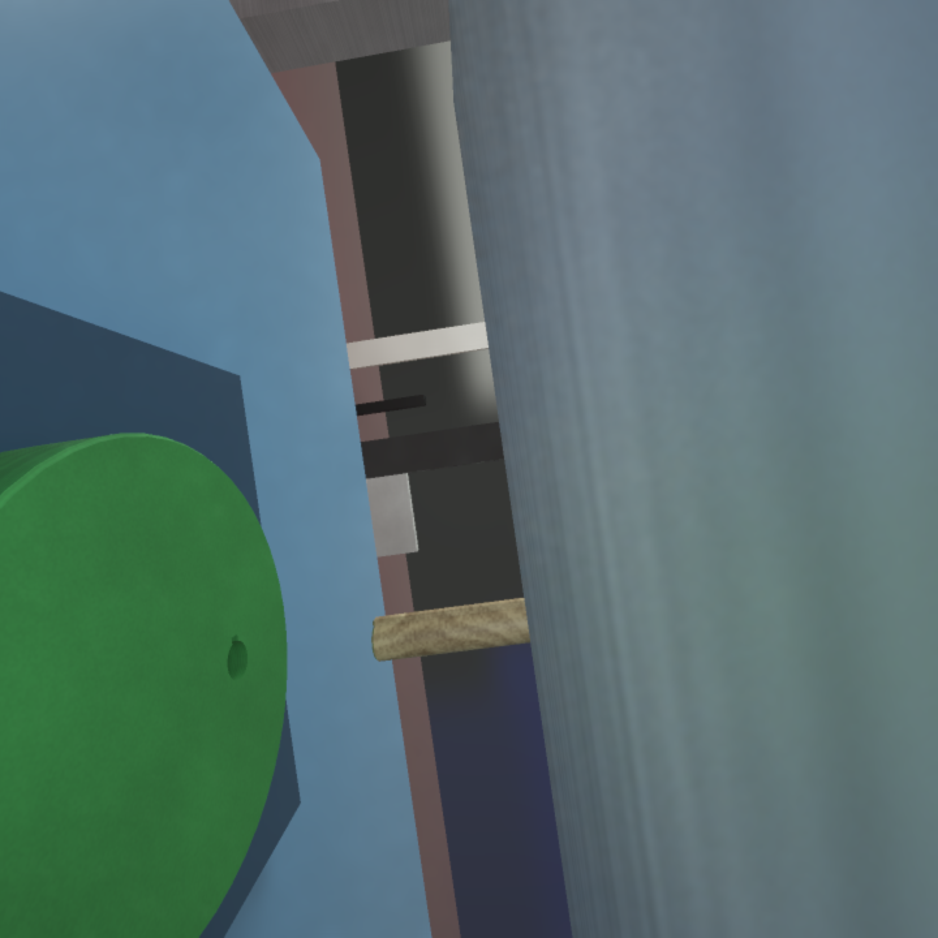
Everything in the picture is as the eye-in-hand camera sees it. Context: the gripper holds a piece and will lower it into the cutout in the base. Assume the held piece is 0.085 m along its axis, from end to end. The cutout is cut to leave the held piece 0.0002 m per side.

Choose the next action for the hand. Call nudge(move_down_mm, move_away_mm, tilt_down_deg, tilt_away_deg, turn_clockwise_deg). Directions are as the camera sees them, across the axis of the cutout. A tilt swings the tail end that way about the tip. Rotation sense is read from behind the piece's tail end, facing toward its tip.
nudge(0.1, 0.1, 0, 0, 0)
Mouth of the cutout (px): (237, 660)
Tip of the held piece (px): (375, 642)
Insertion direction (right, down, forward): [-0.99, 0.14, 0.04]
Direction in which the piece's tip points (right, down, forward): [-0.99, 0.14, 0.04]
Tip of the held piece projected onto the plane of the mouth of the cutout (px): (237, 660)
